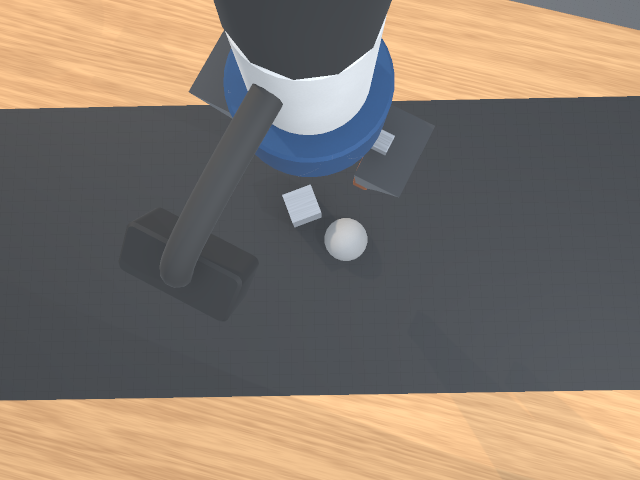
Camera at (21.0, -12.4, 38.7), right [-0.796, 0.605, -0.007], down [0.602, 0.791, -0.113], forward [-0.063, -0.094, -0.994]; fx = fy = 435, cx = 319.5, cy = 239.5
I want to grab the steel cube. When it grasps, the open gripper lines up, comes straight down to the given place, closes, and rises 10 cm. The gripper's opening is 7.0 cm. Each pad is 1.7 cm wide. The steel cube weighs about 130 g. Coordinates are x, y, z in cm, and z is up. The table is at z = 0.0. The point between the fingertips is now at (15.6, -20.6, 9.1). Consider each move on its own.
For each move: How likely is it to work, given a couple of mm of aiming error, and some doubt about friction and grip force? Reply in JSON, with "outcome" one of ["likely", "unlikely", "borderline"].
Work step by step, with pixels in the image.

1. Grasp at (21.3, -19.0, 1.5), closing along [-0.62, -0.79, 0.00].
Open fingertips: (272, 271) and (274, 190)
Their height above the table: 1.5 cm
Way in: clear.
The fingers overlap it by 1.1 cm from their tips.
They only catch its edge, so the first finger pushes it aside.
Answer: {"outcome": "unlikely"}

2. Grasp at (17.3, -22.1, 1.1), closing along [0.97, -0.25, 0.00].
Open fingertips: (253, 191) and (327, 161)
Their height above the table: 1.1 cm
Way in: clear.
Between the pads: nothing. They close 0.7 cm to the side of it.
Answer: {"outcome": "unlikely"}
